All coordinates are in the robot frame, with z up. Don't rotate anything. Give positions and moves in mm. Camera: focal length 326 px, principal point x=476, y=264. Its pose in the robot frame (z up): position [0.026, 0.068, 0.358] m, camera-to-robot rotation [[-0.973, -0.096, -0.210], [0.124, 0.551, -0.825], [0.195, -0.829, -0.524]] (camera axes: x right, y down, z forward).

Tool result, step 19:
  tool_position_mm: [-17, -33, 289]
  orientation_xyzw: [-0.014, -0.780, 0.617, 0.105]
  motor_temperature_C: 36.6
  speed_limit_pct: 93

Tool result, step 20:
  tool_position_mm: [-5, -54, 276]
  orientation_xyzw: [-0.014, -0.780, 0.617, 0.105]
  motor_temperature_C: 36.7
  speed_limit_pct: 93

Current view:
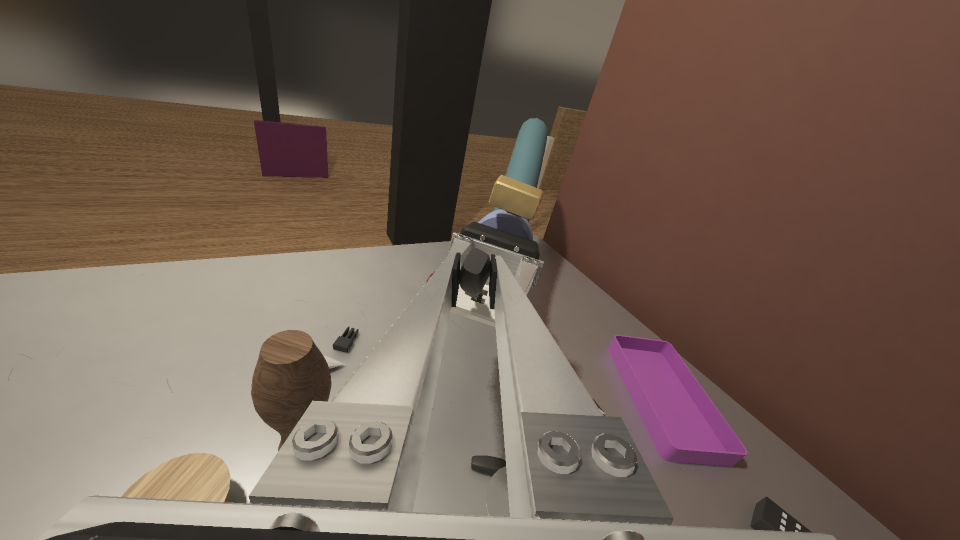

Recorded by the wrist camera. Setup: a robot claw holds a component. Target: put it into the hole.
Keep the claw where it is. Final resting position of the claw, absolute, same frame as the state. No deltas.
[-5, -54, 276]
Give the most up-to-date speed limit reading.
93%
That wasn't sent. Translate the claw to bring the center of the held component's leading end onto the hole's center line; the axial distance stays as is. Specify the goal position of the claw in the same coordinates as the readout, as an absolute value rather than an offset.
[-8, -53, 276]
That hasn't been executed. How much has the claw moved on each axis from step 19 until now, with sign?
[12, -21, -13]
